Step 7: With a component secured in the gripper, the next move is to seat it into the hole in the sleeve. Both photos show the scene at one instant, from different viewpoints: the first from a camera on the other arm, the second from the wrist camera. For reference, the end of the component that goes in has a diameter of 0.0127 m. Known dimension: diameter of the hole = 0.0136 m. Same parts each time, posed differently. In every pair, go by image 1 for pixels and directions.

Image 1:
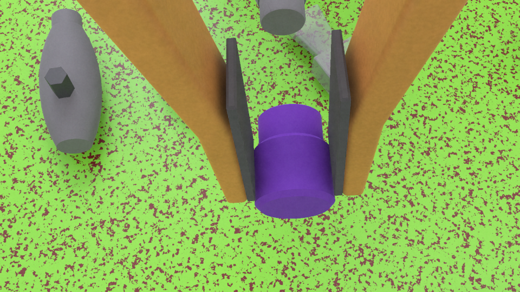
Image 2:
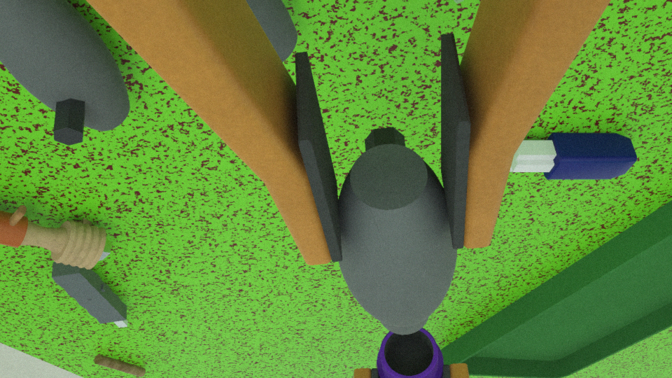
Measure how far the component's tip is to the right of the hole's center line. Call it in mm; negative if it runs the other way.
-0.1

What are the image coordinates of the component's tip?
(283, 22)

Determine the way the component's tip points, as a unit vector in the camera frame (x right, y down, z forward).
[0.03, 0.91, -0.42]

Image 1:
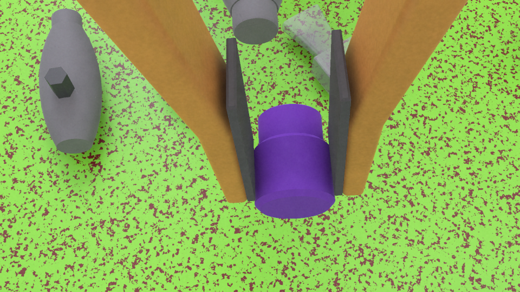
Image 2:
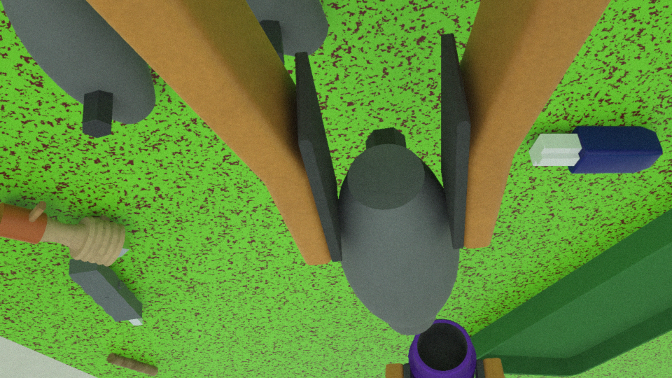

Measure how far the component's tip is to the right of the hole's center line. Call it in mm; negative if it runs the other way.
-7.7

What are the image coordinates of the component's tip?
(255, 31)

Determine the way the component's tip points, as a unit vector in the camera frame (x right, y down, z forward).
[0.07, 0.90, -0.42]

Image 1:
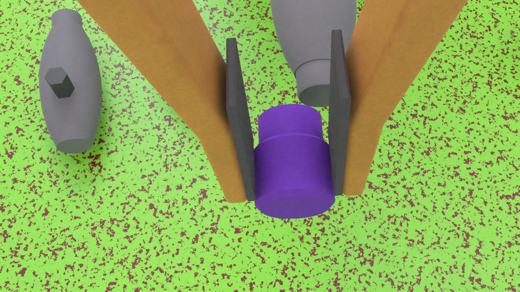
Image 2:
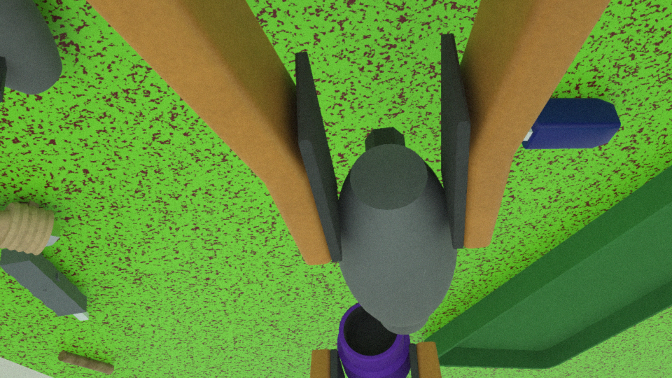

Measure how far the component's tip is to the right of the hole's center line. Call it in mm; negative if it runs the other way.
8.7

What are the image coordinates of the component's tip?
(321, 96)

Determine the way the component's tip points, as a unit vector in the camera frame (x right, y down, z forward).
[0.03, 0.91, -0.42]

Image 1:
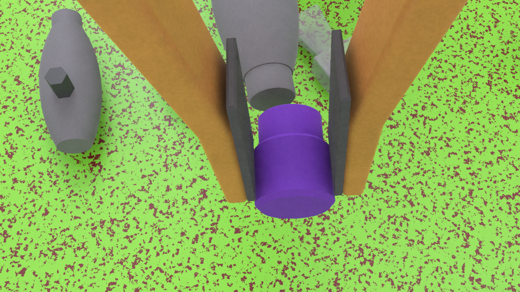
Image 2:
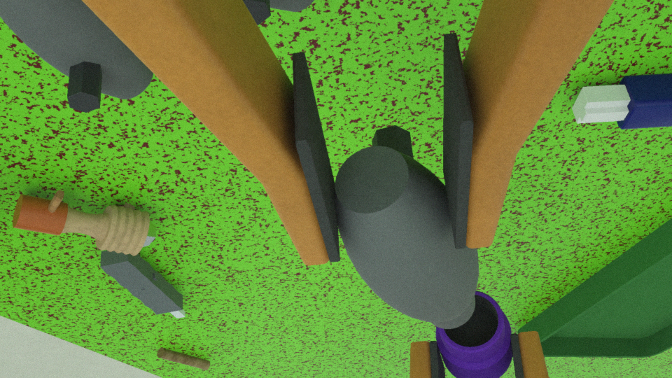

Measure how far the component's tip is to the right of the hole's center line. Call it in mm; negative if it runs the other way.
-4.1

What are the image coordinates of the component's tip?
(272, 99)

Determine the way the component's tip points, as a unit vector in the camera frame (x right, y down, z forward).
[0.15, 0.90, -0.42]
